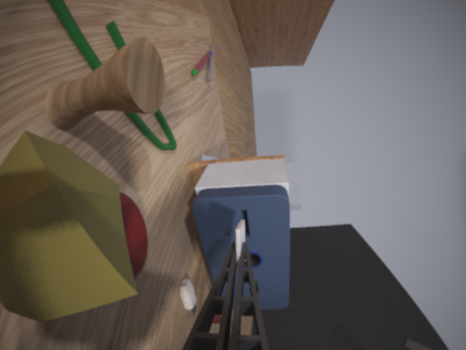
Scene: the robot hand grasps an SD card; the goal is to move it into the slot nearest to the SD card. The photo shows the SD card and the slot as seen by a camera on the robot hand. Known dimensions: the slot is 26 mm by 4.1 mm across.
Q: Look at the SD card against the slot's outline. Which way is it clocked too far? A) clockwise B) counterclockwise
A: A
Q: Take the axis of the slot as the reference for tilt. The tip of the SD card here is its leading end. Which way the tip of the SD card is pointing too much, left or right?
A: It points too much to the right.
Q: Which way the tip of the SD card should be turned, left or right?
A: It should be turned to the left.
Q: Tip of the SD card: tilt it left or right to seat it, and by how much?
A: Left by 3°
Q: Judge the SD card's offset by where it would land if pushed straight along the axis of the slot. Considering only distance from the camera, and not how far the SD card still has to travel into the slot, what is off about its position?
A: It is too close to the camera
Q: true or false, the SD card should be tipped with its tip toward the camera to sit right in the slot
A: true
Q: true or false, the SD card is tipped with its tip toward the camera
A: false
